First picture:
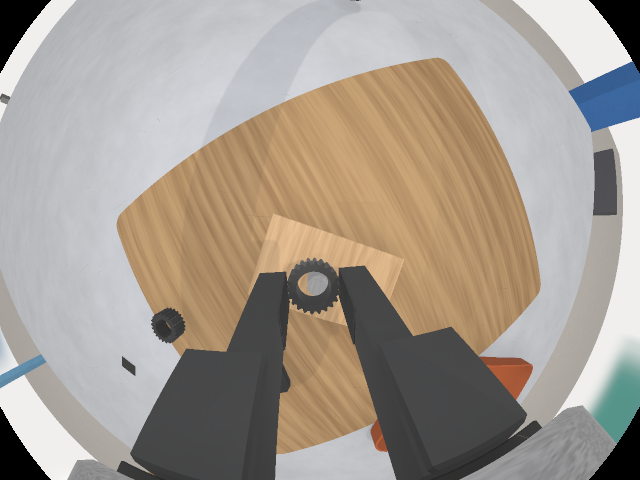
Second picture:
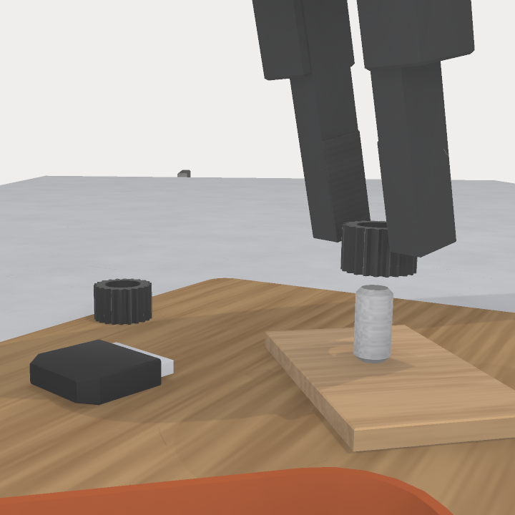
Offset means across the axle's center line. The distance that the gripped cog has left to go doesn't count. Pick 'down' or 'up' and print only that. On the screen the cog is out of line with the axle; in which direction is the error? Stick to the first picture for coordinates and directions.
up
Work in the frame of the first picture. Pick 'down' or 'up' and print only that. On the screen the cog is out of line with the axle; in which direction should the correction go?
down
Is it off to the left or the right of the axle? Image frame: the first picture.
left
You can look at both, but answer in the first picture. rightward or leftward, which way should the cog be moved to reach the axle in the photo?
rightward
